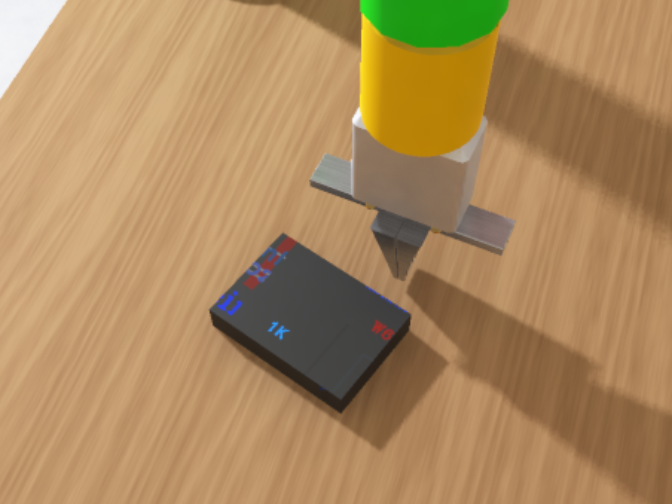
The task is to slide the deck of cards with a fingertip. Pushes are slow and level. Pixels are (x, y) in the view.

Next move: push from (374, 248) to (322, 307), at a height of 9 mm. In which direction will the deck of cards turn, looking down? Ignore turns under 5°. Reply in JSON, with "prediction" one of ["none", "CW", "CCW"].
{"prediction": "none"}
